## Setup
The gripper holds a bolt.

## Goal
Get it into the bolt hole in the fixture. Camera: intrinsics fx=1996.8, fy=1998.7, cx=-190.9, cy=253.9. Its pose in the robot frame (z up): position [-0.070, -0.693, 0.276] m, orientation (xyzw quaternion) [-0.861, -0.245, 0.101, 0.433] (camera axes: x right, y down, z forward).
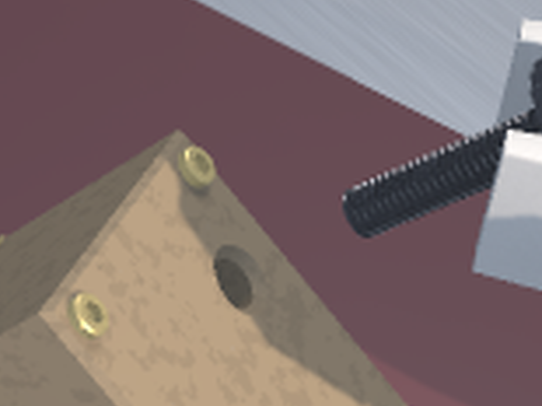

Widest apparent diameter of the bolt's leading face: 53 px
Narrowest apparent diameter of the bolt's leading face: 25 px
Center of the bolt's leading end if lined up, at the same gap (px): (371, 210)
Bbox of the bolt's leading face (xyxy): [341, 189, 373, 238]
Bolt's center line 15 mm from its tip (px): (448, 175)
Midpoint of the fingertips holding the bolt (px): (497, 144)
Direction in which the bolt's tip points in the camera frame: [-0.66, 0.35, 0.66]
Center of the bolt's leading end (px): (357, 214)
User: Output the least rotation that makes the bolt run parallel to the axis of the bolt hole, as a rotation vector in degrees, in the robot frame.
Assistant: [2, -6, -1]
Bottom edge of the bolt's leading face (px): (368, 238)
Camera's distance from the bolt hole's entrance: 31.7 cm
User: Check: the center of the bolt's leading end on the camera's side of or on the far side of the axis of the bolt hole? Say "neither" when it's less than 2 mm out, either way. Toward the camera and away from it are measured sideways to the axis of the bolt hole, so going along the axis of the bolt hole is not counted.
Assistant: Camera's side
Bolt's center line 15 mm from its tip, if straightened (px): (441, 169)
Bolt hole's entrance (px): (241, 279)
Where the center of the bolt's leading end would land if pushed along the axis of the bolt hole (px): (227, 284)
